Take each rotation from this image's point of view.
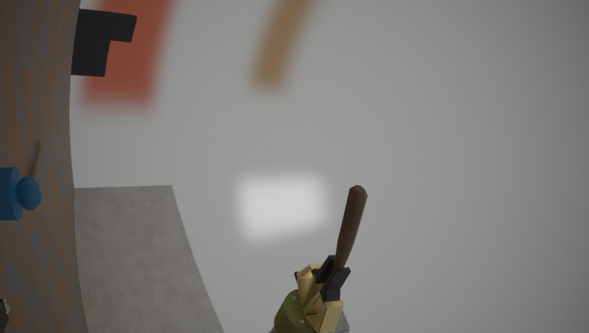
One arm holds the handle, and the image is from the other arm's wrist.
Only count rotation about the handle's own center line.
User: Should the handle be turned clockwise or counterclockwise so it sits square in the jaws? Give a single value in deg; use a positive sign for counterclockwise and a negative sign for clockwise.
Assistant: -14
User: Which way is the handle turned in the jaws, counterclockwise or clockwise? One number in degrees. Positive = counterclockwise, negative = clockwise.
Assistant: 14
